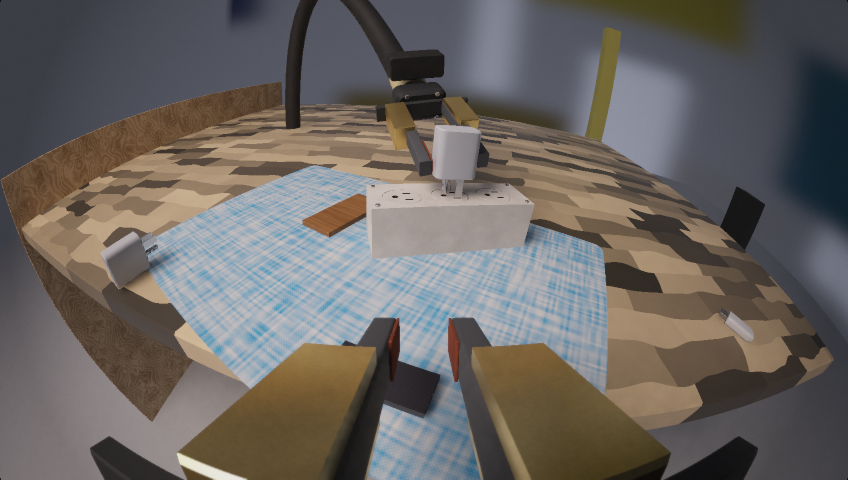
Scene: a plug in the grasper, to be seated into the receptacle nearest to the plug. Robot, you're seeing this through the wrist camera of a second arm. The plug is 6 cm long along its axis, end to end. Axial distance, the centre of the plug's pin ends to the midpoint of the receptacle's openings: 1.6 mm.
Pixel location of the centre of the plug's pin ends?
(450, 193)
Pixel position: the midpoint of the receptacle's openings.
(449, 195)
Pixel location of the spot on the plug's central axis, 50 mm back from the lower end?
(457, 138)
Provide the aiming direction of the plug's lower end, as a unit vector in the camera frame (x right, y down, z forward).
[-0.09, 0.85, 0.52]
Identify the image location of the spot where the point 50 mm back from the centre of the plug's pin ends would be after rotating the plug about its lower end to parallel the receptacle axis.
(456, 138)
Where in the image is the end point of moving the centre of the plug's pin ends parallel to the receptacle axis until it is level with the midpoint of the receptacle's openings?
(449, 195)
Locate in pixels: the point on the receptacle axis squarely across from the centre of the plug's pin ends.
(450, 193)
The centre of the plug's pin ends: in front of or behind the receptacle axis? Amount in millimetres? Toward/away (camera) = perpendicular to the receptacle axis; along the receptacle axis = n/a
Can't tell exactly from this view: probably between 8.0 mm in front and 2.0 mm behind. I'd look again from closer, or from another side.
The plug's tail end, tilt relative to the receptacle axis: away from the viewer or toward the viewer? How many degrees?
0 deg
